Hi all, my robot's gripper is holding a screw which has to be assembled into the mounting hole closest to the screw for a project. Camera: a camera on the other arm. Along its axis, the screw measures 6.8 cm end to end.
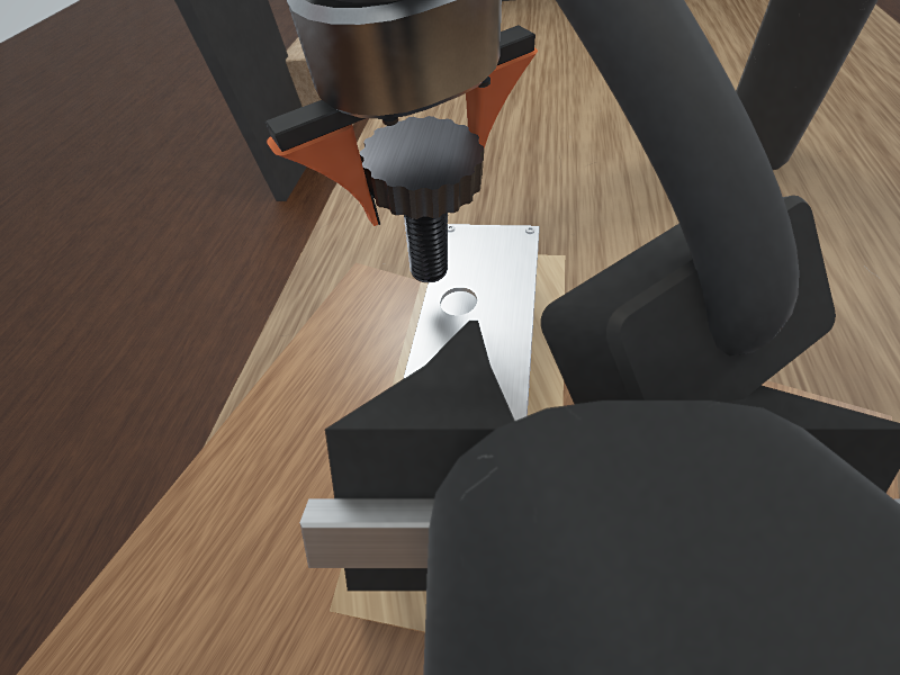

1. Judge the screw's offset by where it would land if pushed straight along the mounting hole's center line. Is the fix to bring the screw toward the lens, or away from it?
Toward the lens, 7 mm.

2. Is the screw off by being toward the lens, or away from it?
Away from the lens, 7 mm.

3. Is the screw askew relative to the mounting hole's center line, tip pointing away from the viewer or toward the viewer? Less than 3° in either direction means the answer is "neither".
away

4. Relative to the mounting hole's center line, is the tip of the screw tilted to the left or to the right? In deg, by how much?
6° left

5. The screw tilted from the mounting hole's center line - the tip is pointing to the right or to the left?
left
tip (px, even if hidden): [429, 269]
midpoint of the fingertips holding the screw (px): [425, 198]
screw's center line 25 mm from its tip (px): [426, 233]
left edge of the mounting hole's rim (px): [440, 304]
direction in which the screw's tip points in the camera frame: [0.01, 0.54, 0.84]
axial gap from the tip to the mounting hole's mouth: 20 mm
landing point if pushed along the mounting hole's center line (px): [434, 295]
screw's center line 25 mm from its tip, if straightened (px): [421, 231]
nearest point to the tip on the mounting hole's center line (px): [455, 275]
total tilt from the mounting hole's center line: 7°
